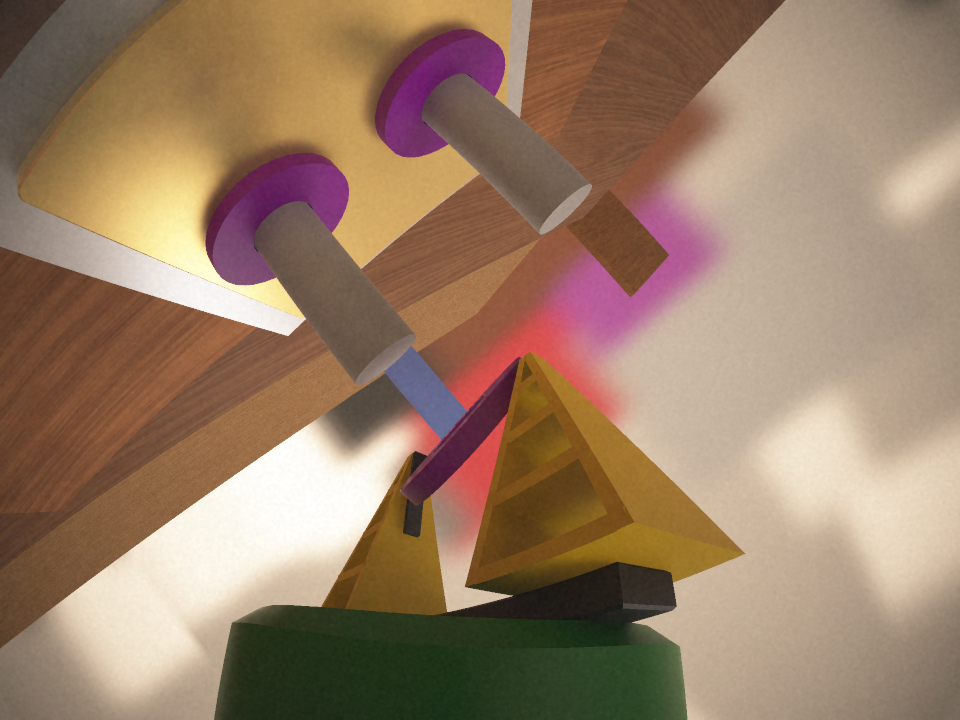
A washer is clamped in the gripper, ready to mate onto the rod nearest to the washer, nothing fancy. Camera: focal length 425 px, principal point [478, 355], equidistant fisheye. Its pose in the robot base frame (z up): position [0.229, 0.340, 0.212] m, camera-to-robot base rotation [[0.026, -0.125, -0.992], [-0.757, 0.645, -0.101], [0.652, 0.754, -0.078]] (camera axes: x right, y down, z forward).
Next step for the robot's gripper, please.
Tilt the washer's tail end 8° to the left, pivoting on its leading end. Shift the washer 3.8 mm to the left and 3.5 mm toward the viewer. Then guide it straight on.

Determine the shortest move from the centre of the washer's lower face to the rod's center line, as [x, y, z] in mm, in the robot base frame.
[3.7, 3.6, 0.0]

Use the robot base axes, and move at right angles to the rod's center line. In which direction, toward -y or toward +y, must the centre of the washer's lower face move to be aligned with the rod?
+y

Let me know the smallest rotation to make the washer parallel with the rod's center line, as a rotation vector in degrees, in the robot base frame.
[-8, 1, 0]
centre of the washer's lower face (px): [459, 423]
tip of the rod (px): [386, 360]
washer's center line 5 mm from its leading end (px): [473, 436]
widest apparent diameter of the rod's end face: 77 px
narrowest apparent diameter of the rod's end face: 16 px
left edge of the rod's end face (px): [356, 384]
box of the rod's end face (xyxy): [355, 334, 415, 384]
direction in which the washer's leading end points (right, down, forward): [-0.75, -0.66, 0.04]
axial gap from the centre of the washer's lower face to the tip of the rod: 23.9 mm
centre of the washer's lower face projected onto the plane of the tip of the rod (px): [399, 352]
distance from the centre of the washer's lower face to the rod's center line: 5.2 mm
